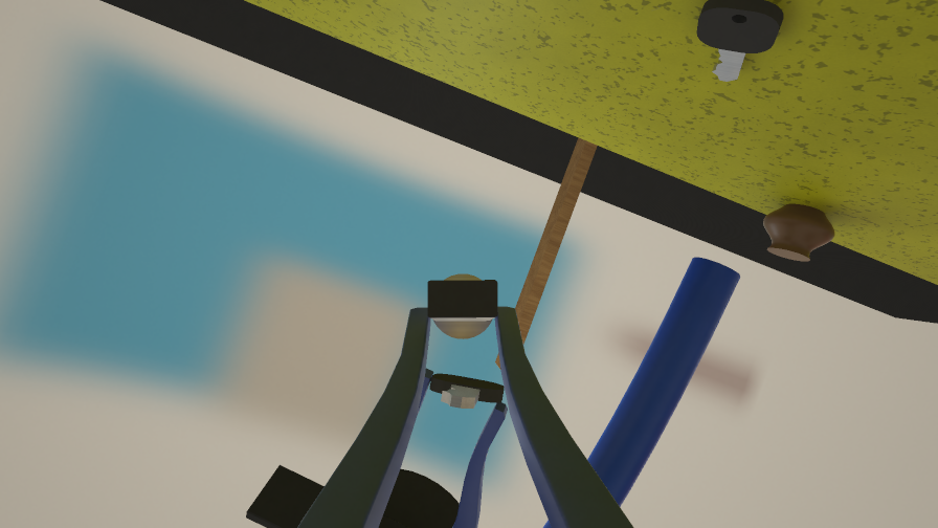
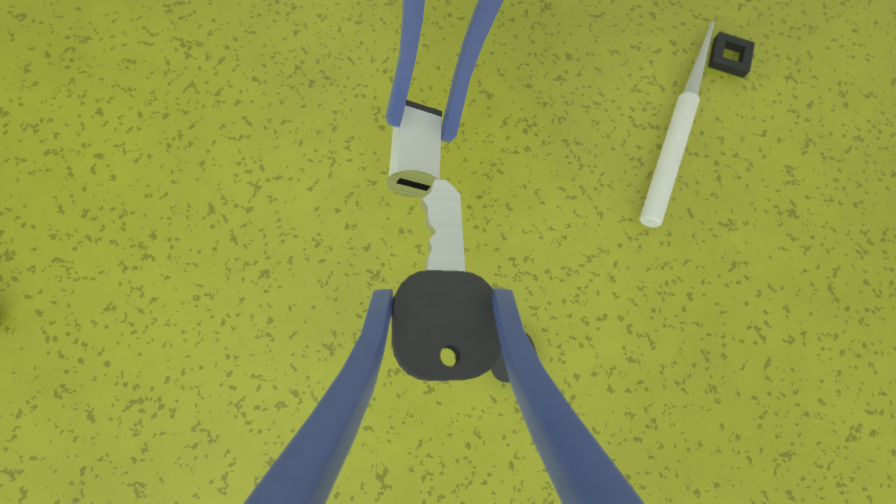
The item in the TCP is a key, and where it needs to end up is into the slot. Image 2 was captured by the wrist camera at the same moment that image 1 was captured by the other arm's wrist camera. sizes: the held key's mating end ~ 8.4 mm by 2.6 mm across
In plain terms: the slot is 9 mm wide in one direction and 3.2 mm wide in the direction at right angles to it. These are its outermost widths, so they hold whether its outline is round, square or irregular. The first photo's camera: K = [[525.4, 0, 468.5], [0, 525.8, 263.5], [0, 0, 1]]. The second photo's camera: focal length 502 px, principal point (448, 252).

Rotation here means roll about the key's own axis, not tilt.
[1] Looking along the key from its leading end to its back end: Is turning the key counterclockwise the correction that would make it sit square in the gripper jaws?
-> No
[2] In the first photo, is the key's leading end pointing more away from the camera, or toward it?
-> Toward
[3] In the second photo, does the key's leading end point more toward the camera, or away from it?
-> Away
